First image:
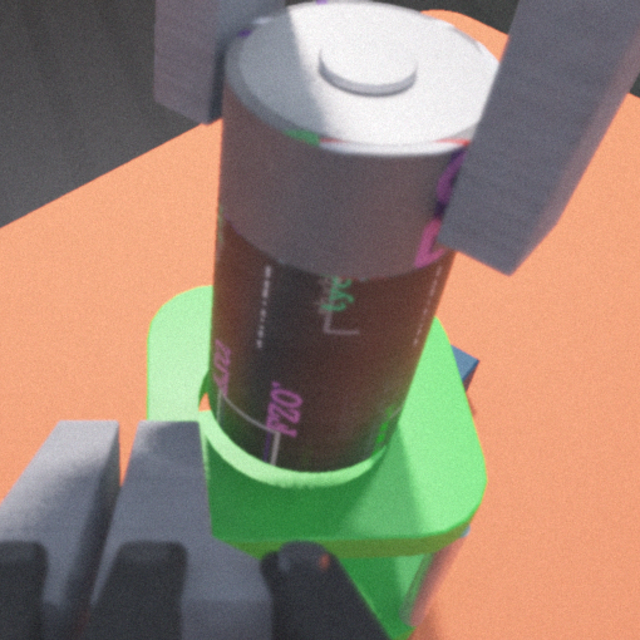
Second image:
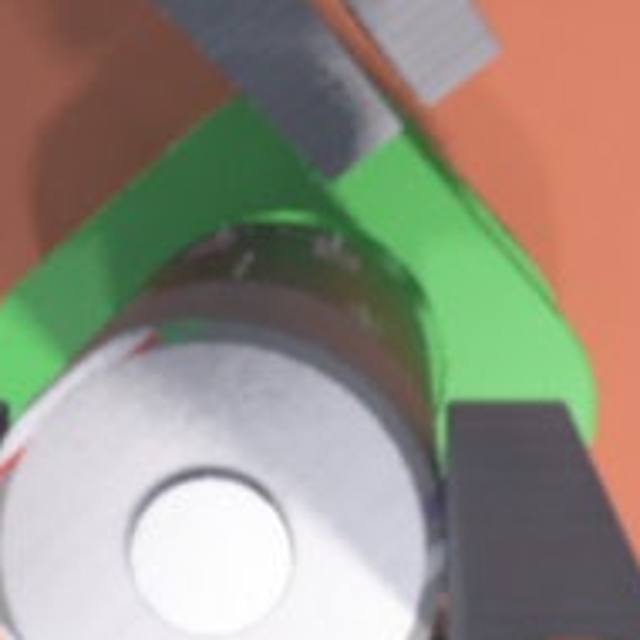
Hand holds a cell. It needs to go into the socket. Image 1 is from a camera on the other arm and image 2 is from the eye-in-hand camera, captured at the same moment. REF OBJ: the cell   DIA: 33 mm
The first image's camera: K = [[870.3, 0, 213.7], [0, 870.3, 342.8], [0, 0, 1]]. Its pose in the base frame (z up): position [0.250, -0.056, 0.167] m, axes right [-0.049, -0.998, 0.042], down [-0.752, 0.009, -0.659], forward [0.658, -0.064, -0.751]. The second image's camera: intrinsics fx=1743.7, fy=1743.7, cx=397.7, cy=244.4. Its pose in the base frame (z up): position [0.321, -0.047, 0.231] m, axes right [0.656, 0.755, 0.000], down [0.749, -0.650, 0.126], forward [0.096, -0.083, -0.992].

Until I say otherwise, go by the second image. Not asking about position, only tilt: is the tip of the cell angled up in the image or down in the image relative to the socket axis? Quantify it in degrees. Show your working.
Tip at (274, 376)
50 mm back along its center line: (227, 508)
If it were straight, that would be at (227, 508)
The difference has a component of 0.0 px down in the image
At about 12.79 px/mm, that's 0.0 / 12.79 = 0.0 mm
Its rear end leans asin(0.0 / 50) = 0° that way
Answer: 0 degrees
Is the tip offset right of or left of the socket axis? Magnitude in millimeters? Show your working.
Tip at (274, 376), socket at (287, 369)
Gap along the axis ≈ 4.6 mm
Pushed straight in, it lands at (277, 367)
Its miss has a component of 10.3 px left
Scale that way ≈ 9.33 px/mm
Offset = 10.3 / 9.33 = 1.1 mm
Answer: Left, 1.1 mm
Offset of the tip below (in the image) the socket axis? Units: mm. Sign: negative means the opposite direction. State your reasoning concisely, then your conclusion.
Tip at (274, 376), socket at (287, 369)
Gap along the axis ≈ 4.6 mm
Pushed straight in, it lands at (277, 367)
Its miss has a component of 1.5 px up in the image
Scale that way ≈ 9.18 px/mm
Offset = 1.5 / 9.18 = 0.2 mm
Answer: -0.2
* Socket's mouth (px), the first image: (295, 404)
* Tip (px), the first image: (303, 391)
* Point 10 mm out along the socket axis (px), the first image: (302, 367)
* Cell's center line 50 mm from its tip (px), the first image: (351, 146)
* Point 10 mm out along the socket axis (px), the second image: (281, 388)
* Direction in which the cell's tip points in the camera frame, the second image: [0.00, -0.13, 0.99]
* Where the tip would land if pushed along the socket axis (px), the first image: (300, 408)
